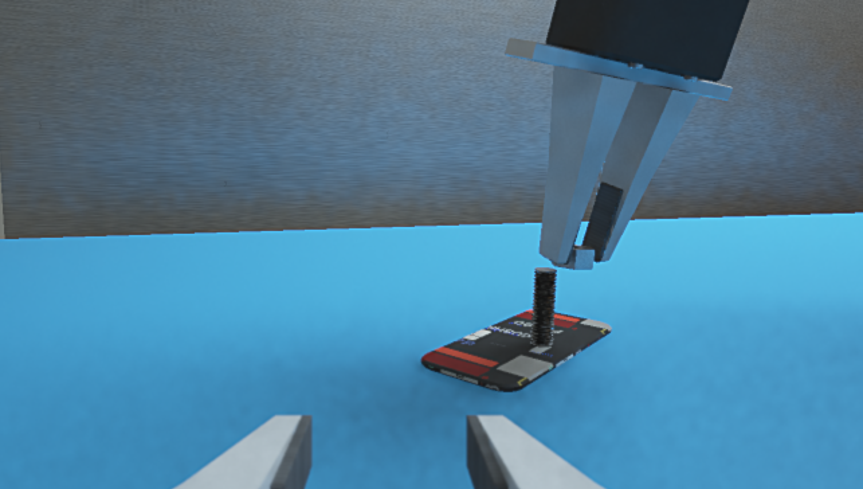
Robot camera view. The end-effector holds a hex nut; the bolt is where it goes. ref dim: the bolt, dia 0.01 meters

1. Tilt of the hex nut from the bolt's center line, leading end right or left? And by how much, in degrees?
left, 2°

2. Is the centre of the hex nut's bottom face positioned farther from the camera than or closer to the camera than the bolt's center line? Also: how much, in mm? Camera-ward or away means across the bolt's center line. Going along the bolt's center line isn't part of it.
Hard to tell from this view: probably between 6.0 mm closer and 7.0 mm farther. A closer look or another angle would help.
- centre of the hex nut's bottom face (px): (571, 266)
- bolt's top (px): (545, 269)
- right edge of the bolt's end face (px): (557, 270)
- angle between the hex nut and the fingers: 13°
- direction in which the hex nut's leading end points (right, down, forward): [-0.07, 0.99, 0.11]
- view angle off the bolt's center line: 79°
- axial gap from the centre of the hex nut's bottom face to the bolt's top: 2.4 mm
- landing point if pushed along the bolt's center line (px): (570, 271)
